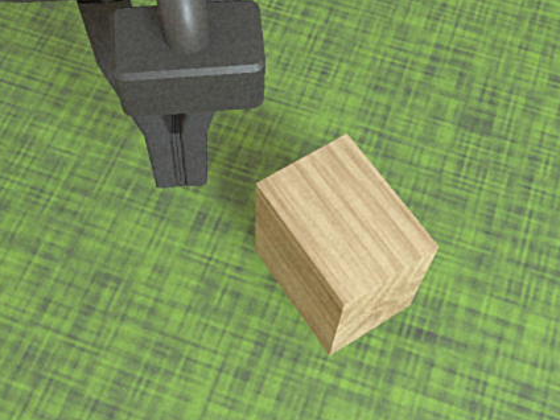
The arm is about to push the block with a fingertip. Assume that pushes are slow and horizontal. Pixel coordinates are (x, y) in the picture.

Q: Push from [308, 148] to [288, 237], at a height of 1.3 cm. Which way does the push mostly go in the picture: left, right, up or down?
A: down

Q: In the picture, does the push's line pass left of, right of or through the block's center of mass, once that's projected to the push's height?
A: Left of it

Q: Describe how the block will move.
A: It slides, and turns counterclockwise by about 15° (seen from above).
